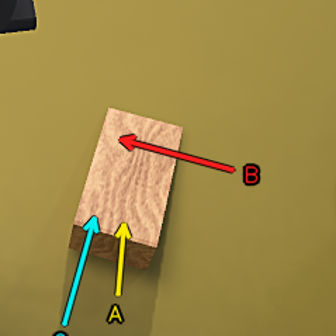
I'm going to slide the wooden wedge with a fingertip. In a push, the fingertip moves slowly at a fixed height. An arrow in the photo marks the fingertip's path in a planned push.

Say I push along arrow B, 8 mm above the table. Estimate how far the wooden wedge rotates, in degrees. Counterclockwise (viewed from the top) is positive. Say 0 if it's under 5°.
47
